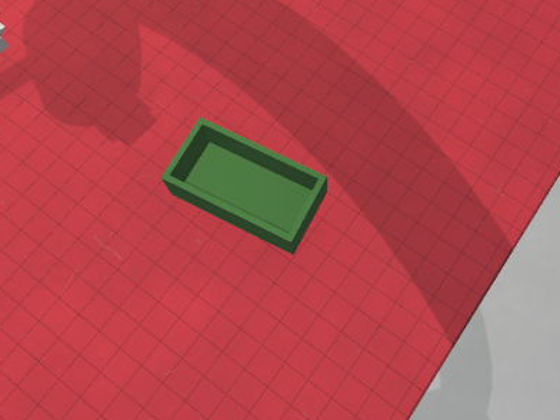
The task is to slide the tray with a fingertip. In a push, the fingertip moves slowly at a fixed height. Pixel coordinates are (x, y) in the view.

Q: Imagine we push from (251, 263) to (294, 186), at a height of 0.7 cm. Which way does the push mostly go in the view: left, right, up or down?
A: up

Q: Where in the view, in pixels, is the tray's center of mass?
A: (247, 187)

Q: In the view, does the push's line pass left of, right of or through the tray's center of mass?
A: Right of it

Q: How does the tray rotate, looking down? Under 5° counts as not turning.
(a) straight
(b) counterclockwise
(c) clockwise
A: b
